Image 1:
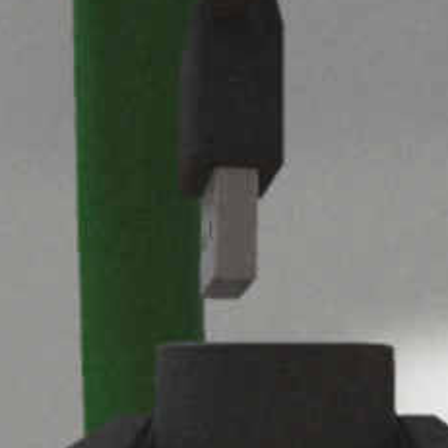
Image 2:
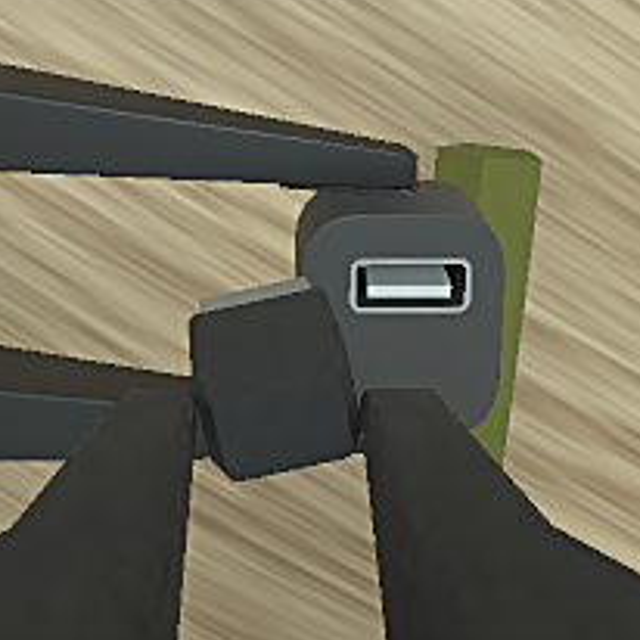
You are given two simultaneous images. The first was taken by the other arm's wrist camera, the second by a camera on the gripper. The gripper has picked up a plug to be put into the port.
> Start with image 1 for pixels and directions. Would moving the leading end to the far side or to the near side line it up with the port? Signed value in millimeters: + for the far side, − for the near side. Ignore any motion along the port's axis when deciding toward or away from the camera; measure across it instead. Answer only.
17.5
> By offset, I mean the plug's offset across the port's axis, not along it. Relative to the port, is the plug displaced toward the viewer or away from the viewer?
Toward the viewer
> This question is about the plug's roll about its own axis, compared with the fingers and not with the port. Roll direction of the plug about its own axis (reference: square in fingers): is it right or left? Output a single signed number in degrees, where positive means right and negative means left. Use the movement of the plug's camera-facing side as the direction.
11.7
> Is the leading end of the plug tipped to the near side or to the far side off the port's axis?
near side
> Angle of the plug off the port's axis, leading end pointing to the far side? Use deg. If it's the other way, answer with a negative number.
-4.4
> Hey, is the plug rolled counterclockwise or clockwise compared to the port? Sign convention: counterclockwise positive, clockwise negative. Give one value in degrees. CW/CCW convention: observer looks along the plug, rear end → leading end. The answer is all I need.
11.7
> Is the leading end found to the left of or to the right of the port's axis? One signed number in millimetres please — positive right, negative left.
-0.6
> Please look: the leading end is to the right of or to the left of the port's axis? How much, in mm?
0.6 mm left
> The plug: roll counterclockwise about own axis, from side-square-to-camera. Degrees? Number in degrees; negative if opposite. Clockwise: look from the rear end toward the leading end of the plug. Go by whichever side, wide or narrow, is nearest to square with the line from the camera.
8.0
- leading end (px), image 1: (227, 289)
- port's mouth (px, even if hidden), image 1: (232, 348)
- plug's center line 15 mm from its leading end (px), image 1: (229, 156)
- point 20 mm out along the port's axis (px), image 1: (233, 189)
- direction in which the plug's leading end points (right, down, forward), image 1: [0.00, 0.98, -0.21]
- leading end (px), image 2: (256, 305)
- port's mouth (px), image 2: (410, 285)
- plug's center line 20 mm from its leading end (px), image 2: (271, 372)
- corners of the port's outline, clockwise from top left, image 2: (356, 264), (466, 264), (464, 306), (355, 307)
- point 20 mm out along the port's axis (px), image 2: (430, 348)
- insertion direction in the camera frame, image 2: [0.00, -0.21, 0.98]
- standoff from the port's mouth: 5.3 mm
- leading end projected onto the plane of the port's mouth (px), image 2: (257, 290)
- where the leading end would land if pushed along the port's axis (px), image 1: (227, 338)
